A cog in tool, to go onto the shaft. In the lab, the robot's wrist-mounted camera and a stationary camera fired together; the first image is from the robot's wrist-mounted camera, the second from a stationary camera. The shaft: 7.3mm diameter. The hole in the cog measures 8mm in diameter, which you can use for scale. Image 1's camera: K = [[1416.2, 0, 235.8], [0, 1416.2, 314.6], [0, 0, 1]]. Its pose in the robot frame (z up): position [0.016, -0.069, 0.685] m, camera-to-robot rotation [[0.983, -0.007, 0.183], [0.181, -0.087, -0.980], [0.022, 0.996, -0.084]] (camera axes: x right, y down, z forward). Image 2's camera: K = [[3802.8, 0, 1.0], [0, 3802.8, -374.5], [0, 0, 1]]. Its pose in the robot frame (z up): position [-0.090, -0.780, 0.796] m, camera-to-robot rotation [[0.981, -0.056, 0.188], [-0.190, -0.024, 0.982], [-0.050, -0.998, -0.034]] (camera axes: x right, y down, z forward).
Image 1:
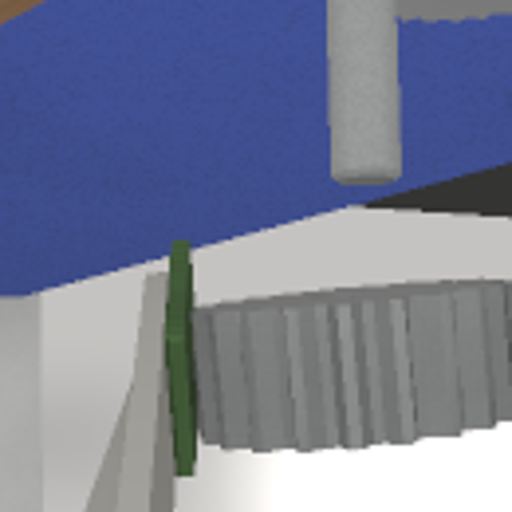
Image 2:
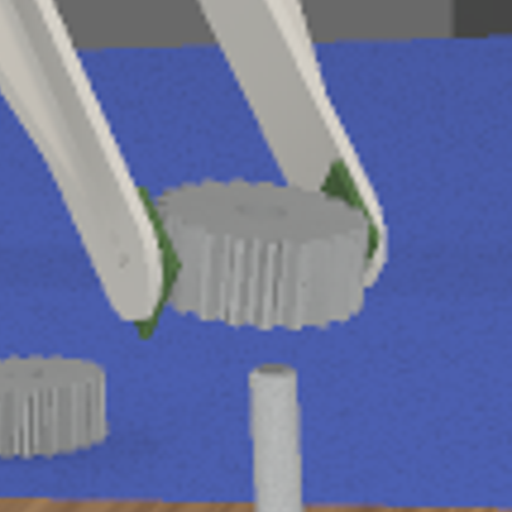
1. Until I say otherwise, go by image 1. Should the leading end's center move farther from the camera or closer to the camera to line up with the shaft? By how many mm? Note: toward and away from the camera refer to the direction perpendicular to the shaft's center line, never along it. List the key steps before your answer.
Image 1: leading end at (346, 294), shaft at (366, 180)
Image 2: leading end at (254, 294), shaft at (272, 368)
Let g be the gap along the axis, d the offset away from image 1's camera, and s the offset to the right in image 1
s ≈ -2.4 mm
In image 1 it looks 11.6 mm out along the axis: 0.98 g + 0.18 d = 11.6
In image 2 it looks -2.2 mm across the axis (right is positive): 0.5 d + 0.87 s = -2.2
Solving: g = 11.9 mm, d = -0.2 mm
So: farther, 0.2 mm
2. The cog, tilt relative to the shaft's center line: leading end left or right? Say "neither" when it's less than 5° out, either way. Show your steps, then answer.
Leading end at (346, 294)
10 mm back along its center line: (355, 390)
If it were straight, that would be at (349, 391)
The difference has a component of 5.9 px right
At about 9.72 px/mm, that's 5.9 / 9.72 = 0.6 mm
Its rear end leans asin(0.6 / 10) = 3° that way, so its leading end points left
So: neither
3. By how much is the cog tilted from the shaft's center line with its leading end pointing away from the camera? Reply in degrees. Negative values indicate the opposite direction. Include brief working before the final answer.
If it were straight, the cog would be seen about 84° from end-on
It's seen about 93° from end-on
Its rear end leans 93 - 84 = 9° farther from the camera, so its leading end points closer to the camera
So: -9
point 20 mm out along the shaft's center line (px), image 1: (372, 373)
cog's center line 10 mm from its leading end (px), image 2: (260, 232)
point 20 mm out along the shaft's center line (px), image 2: (266, 241)
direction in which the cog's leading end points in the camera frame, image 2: [-0.07, 0.99, 0.14]
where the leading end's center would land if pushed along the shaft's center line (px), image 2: (258, 370)
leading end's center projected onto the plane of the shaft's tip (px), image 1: (343, 181)
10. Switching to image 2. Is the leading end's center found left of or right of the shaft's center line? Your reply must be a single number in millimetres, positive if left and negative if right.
2.2
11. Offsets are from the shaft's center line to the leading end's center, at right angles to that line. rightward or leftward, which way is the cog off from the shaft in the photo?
leftward
